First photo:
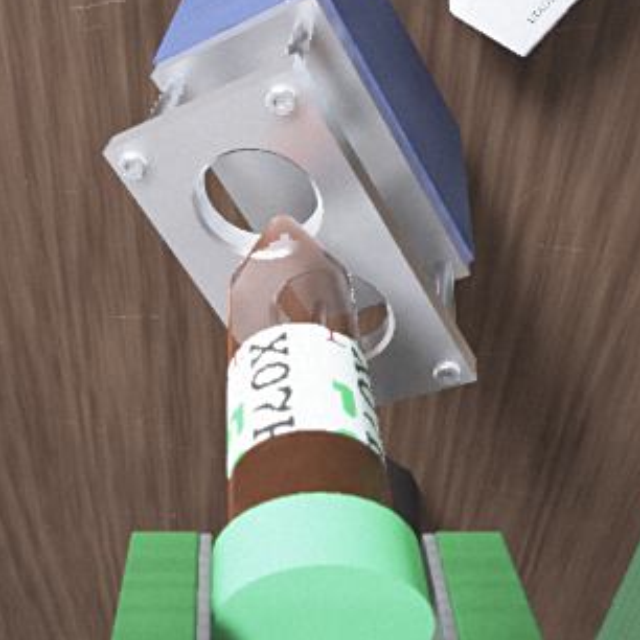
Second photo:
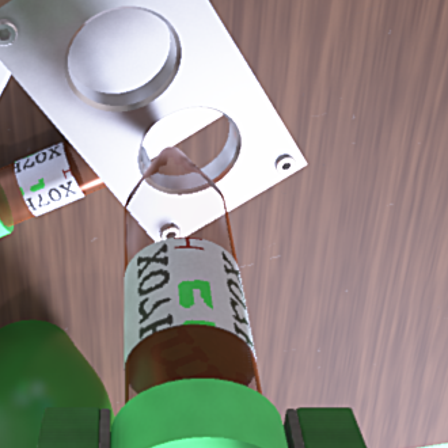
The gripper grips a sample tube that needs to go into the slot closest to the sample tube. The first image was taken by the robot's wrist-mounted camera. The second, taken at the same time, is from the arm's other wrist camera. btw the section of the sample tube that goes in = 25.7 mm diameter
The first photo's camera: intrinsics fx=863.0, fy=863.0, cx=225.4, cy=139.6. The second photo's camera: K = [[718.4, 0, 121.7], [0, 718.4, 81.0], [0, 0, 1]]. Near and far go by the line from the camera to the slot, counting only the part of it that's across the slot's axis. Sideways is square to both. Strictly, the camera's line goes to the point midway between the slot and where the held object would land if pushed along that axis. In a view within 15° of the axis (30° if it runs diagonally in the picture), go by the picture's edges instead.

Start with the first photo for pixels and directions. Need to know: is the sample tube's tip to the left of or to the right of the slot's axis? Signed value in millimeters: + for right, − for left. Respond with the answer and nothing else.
7.4

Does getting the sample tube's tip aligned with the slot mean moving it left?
yes

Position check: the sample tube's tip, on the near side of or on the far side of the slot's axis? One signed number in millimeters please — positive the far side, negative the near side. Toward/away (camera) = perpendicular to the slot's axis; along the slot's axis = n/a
1.2

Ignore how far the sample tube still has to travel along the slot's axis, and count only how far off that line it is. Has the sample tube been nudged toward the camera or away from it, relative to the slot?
Away from it

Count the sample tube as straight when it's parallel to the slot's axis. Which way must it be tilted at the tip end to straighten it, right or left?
right

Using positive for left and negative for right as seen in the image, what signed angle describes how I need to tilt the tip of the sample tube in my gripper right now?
-11°

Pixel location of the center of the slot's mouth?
(256, 205)

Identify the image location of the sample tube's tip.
(283, 226)

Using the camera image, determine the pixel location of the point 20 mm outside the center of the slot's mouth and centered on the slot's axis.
(240, 257)

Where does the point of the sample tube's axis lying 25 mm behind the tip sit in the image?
(290, 298)

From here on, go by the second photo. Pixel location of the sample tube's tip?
(170, 155)

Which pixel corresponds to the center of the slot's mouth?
(190, 152)

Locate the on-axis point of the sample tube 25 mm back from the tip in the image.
(175, 215)

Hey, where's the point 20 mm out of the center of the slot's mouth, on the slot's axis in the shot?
(211, 196)

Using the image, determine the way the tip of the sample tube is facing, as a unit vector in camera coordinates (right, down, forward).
[0.00, -0.51, 0.86]

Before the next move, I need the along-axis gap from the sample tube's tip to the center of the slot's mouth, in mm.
3.5

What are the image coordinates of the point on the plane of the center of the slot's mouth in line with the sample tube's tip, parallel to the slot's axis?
(166, 148)

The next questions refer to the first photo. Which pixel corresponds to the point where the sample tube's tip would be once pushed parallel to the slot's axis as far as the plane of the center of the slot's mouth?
(285, 217)
